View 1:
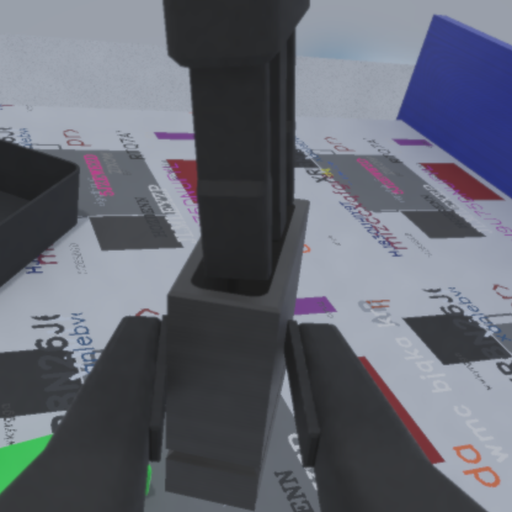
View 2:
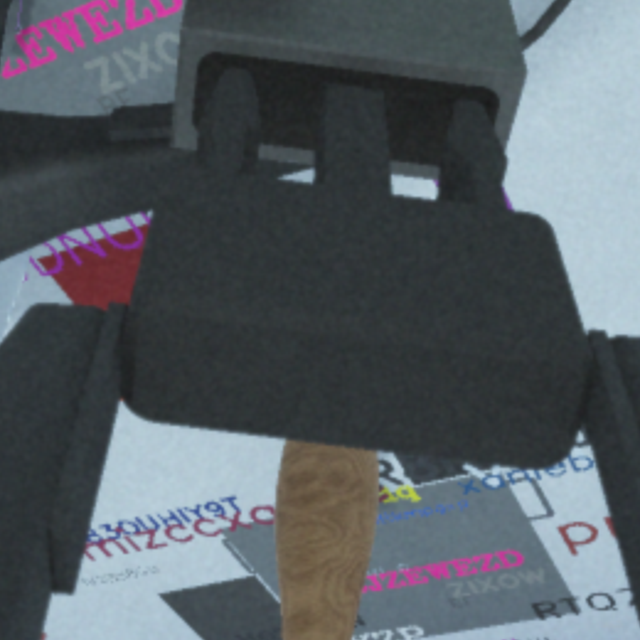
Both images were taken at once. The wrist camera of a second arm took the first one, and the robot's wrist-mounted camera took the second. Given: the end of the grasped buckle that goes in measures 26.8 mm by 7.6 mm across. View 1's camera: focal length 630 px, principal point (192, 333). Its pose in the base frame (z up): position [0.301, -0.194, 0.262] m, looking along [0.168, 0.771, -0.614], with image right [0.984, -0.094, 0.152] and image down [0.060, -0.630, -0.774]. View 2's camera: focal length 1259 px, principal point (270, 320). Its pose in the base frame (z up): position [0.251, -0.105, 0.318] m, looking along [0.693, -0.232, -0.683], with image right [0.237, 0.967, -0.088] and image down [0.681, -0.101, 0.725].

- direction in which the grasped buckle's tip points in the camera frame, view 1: [0.08, 0.83, 0.55]
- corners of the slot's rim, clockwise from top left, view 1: (235, 194), (296, 202), (266, 299), (186, 286)
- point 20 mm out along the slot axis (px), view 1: (263, 76)
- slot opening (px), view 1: (248, 239)
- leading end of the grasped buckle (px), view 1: (254, 233)

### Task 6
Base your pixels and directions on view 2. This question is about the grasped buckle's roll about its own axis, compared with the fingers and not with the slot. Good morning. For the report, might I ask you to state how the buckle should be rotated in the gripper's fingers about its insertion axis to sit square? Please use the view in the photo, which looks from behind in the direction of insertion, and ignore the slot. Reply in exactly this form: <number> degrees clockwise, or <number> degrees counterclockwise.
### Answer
5 degrees counterclockwise

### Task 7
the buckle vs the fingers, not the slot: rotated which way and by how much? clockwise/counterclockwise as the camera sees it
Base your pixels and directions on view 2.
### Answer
clockwise, 5°
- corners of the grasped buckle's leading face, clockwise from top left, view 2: (224, 66), (483, 102), (466, 175), (216, 141)
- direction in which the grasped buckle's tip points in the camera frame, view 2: [0.04, -0.54, 0.84]
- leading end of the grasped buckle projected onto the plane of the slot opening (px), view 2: (347, 118)

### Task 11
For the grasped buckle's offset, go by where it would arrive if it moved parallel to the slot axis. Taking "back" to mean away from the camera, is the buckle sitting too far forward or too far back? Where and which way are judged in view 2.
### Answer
too far back

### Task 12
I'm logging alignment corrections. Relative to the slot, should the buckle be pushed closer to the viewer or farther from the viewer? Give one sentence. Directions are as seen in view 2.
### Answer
It should be pushed closer to the viewer.

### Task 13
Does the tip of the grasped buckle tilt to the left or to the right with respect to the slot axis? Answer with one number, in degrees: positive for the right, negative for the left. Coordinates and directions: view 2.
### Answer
0

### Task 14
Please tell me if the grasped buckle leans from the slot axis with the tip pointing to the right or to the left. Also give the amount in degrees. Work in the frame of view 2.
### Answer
0 degrees
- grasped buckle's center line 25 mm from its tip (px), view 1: (248, 19)
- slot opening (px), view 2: (344, 112)
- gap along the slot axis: 0.7 mm

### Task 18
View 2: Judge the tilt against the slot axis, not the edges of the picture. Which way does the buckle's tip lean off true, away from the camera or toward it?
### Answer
Away

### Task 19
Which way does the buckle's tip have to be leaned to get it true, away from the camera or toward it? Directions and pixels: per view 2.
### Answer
Toward
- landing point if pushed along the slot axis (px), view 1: (253, 238)
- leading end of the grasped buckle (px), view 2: (348, 122)
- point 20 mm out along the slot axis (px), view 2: (345, 236)

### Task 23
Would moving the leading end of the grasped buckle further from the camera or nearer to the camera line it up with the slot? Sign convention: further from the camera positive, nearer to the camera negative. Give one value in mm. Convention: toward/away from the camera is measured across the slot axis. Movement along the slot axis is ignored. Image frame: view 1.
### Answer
-0.4
